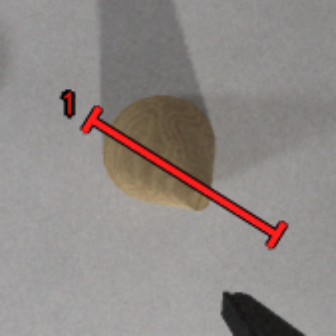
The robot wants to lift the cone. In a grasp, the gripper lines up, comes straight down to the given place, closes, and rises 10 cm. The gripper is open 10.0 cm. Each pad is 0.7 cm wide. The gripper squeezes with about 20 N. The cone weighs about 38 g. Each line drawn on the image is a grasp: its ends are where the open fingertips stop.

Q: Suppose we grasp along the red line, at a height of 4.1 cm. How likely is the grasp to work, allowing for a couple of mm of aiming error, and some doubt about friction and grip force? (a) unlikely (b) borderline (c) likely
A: c
